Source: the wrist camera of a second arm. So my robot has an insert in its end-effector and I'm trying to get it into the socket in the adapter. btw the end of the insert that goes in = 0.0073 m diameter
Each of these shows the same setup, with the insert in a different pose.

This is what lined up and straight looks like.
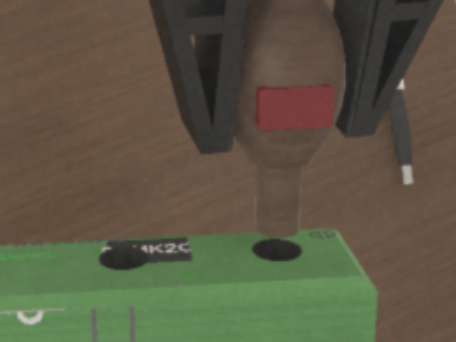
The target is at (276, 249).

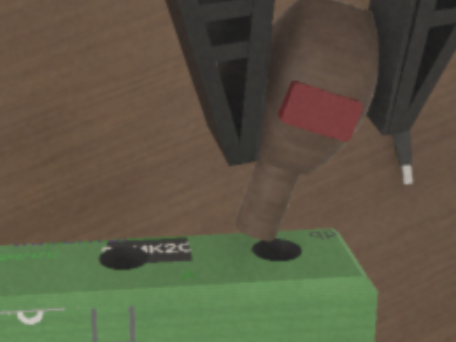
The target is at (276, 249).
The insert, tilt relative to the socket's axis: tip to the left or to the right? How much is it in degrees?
Left, 19 degrees
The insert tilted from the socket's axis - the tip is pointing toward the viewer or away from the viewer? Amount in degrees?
Toward, 6 degrees
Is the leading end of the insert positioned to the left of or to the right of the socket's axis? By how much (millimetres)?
Left, 3.7 mm
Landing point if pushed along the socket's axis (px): (253, 252)
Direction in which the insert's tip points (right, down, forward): [-0.31, 0.93, 0.21]

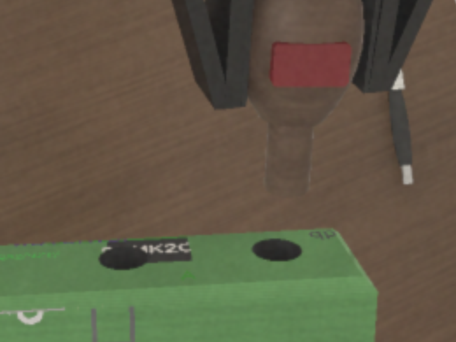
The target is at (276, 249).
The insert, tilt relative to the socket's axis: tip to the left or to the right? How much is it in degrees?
Left, 2 degrees
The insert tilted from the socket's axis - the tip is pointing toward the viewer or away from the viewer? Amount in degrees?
Away, 2 degrees
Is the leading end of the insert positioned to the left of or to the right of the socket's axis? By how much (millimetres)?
Right, 1.3 mm
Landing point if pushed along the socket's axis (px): (284, 248)
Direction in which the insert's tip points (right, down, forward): [-0.02, 0.94, 0.33]

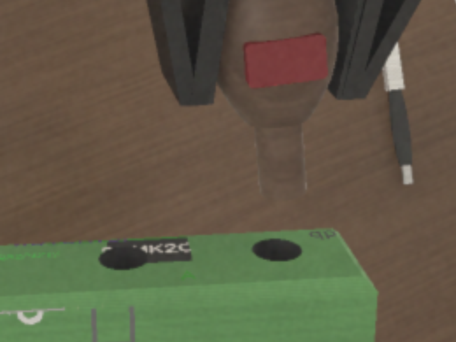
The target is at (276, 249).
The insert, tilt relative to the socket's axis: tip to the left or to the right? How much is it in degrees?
Right, 6 degrees
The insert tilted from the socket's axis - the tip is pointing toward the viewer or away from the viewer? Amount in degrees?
Away, 2 degrees
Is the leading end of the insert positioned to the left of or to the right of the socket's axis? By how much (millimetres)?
Right, 0.8 mm
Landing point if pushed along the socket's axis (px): (281, 261)
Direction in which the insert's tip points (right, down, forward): [0.12, 0.94, 0.31]

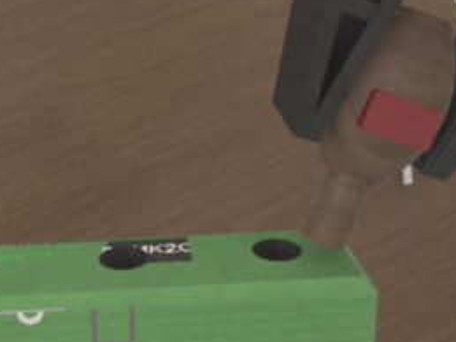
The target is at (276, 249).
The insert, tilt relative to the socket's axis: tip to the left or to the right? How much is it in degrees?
Left, 20 degrees
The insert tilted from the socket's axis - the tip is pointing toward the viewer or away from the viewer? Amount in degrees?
Toward, 9 degrees
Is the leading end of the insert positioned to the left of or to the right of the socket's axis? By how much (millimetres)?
Right, 7.1 mm
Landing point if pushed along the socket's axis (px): (320, 256)
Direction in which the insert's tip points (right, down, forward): [-0.34, 0.92, 0.18]

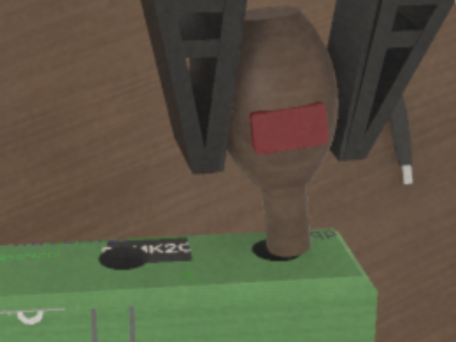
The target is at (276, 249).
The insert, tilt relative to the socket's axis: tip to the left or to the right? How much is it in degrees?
Right, 7 degrees
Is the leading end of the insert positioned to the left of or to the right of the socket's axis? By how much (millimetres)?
Right, 2.0 mm
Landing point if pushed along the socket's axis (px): (289, 250)
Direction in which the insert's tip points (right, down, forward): [0.13, 0.95, 0.27]

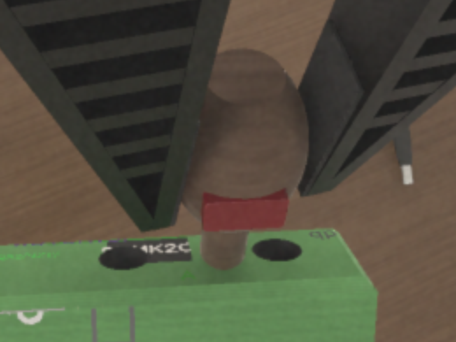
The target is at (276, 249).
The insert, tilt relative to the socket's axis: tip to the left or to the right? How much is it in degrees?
Left, 5 degrees
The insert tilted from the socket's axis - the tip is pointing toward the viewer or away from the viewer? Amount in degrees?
Away, 29 degrees
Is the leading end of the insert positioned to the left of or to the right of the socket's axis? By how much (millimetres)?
Left, 8.7 mm
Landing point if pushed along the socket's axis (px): (222, 261)
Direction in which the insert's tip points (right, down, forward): [-0.03, 0.69, 0.73]

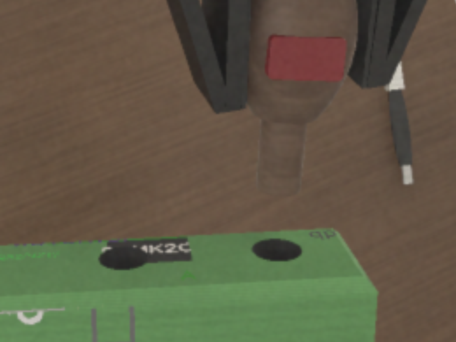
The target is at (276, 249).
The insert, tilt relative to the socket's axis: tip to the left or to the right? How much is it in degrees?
Left, 3 degrees
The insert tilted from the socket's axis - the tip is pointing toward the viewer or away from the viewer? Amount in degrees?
Toward, 2 degrees
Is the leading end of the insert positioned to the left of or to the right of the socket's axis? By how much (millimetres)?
Left, 0.1 mm
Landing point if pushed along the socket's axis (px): (276, 249)
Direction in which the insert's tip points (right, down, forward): [-0.05, 0.96, 0.27]
